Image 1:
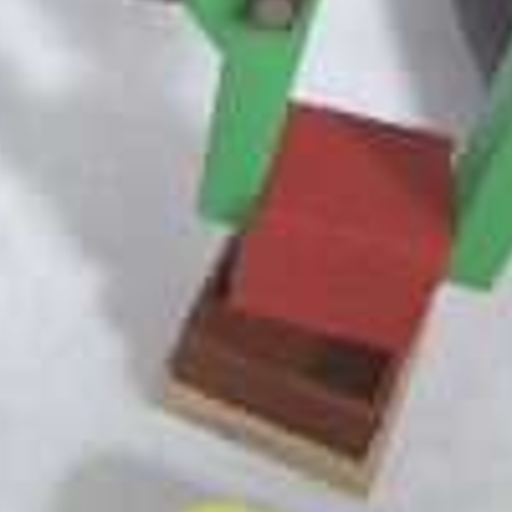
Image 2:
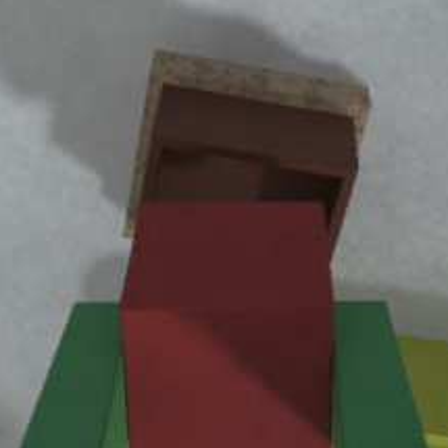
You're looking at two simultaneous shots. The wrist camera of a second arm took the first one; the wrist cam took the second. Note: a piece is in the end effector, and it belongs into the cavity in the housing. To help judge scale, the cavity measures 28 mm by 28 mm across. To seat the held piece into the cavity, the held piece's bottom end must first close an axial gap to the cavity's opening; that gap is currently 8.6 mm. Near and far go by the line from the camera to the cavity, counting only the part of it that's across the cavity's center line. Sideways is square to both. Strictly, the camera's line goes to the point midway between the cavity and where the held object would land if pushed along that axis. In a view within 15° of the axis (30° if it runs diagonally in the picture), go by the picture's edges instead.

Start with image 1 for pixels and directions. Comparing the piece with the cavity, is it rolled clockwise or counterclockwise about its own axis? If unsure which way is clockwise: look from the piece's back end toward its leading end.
counterclockwise
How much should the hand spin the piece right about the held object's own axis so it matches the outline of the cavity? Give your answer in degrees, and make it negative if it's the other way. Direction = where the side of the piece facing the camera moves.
-11
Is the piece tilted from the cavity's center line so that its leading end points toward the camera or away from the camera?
toward
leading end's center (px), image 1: (323, 268)
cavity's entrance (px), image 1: (312, 300)
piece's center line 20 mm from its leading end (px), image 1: (359, 175)
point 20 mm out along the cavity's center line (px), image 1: (340, 221)
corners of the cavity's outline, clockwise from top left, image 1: (258, 207), (422, 271), (373, 405), (197, 330)
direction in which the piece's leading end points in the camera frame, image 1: [-0.08, 0.73, 0.68]
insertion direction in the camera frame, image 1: [-0.02, 0.67, 0.74]
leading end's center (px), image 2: (233, 275)
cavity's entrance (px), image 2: (237, 231)
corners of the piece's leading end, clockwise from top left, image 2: (141, 201), (322, 200), (319, 345), (149, 346)
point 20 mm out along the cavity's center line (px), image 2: (228, 340)
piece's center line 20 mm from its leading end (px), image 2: (228, 387)
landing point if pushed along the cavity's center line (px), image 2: (236, 232)
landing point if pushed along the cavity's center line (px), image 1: (312, 301)
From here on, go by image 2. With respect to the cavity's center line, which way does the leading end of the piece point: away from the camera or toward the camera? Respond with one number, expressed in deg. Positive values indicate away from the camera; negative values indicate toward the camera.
6
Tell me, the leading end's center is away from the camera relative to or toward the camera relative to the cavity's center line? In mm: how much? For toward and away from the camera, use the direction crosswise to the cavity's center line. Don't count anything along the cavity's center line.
away, 0.2 mm
